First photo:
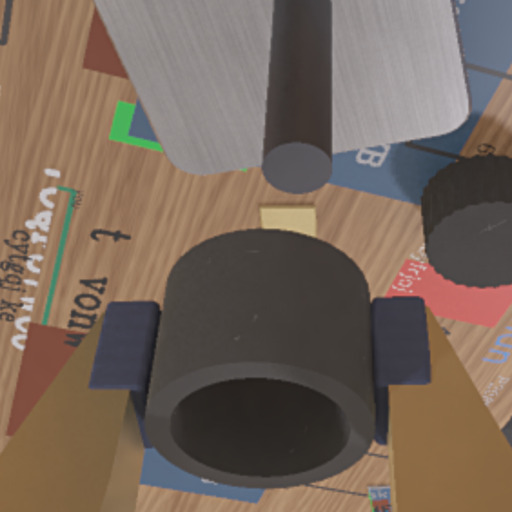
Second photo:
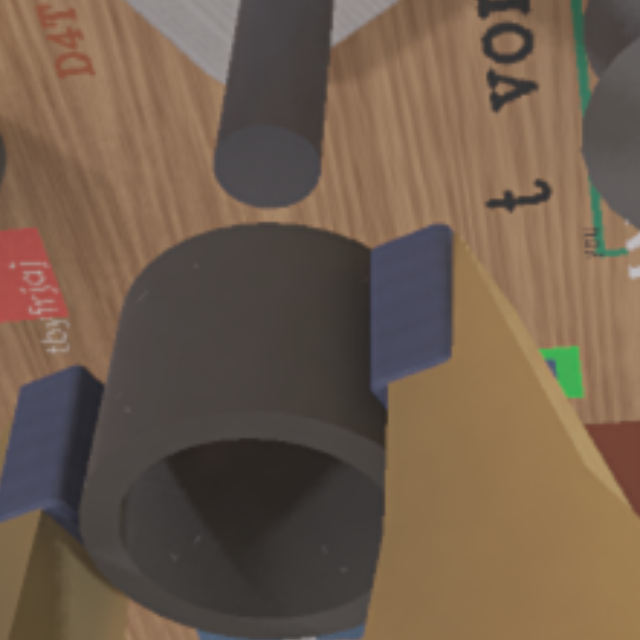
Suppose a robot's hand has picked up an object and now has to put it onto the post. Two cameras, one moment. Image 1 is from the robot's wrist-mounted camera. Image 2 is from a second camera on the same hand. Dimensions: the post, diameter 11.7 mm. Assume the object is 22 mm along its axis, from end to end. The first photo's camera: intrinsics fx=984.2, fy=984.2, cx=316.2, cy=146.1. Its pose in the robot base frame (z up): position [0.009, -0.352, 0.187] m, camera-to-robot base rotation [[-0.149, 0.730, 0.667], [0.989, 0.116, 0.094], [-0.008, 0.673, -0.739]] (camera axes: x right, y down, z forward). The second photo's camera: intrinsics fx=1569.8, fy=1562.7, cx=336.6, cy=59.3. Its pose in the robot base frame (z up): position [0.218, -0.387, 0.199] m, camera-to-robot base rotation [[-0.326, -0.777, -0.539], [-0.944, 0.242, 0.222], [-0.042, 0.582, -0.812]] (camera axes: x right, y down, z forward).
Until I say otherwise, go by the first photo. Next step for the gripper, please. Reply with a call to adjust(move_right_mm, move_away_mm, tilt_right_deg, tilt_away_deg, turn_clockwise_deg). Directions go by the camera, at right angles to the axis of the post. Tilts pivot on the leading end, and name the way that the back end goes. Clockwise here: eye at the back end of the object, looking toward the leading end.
adjust(3.6, -0.1, 0, 0, 0)
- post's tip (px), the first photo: (297, 169)
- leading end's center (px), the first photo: (268, 296)
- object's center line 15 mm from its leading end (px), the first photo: (262, 384)
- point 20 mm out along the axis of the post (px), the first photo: (294, 261)
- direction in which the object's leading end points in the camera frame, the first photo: [0.01, -0.67, 0.74]
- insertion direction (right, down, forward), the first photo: [0.01, -0.67, 0.74]
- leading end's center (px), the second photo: (278, 338)
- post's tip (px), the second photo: (266, 167)
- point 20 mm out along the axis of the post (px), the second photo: (250, 298)
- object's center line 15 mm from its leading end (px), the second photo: (265, 466)
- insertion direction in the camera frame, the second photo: [0.04, -0.58, 0.81]
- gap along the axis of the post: 26.9 mm
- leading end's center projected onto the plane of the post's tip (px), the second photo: (296, 157)
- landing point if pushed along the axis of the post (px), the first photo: (275, 168)
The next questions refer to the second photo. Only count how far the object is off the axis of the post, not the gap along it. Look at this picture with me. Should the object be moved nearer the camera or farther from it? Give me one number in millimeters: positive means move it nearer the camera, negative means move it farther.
-2.0 mm
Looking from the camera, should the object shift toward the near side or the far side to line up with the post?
Far side
